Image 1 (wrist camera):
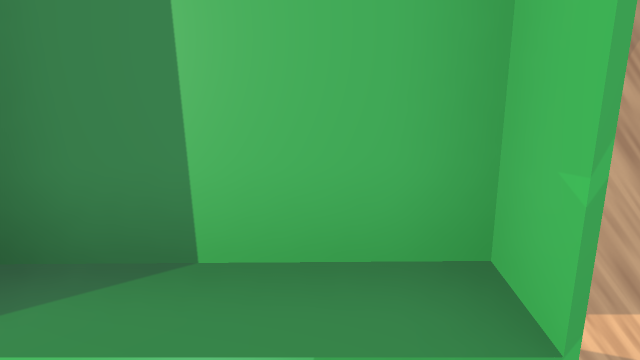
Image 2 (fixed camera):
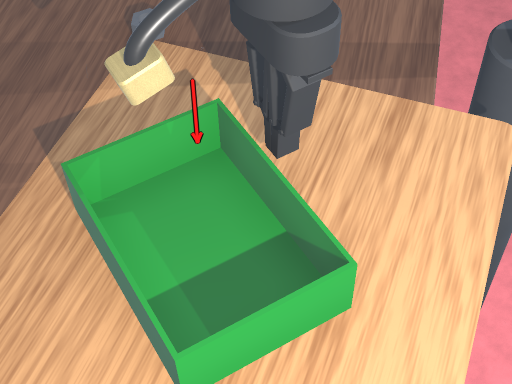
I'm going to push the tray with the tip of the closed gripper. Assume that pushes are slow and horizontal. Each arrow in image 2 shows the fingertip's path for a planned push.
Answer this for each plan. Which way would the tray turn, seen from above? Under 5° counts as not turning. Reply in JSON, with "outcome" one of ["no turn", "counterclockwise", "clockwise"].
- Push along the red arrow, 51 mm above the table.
{"outcome": "no turn"}
